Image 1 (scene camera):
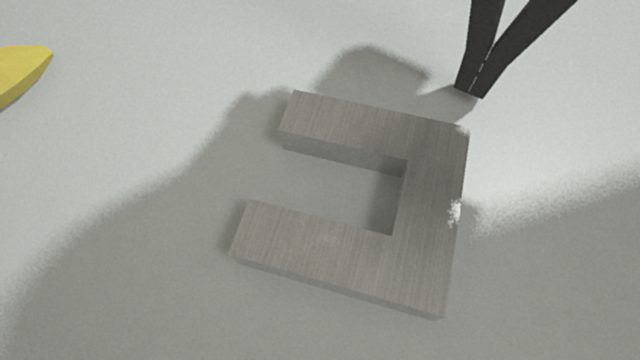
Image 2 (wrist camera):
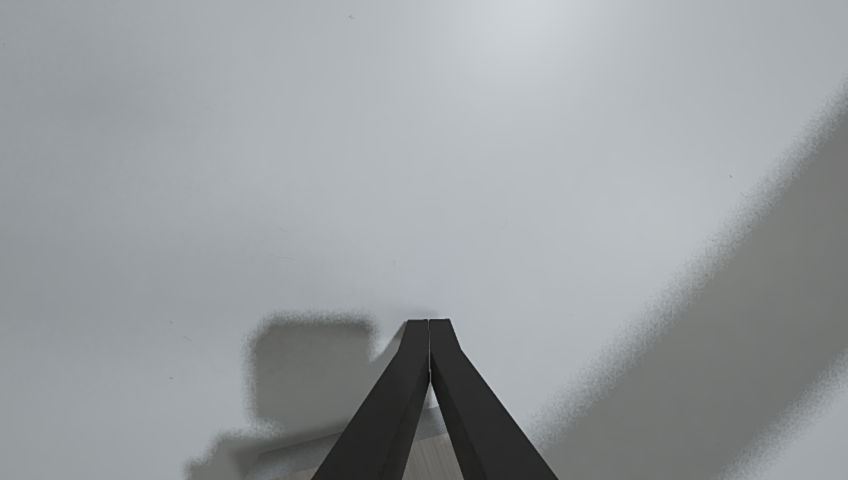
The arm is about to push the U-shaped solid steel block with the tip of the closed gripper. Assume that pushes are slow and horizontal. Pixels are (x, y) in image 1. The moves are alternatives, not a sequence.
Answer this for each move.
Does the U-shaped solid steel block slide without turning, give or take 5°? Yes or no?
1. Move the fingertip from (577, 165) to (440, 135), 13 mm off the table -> No
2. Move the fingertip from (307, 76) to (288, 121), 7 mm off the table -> No
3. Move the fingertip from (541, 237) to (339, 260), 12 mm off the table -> No
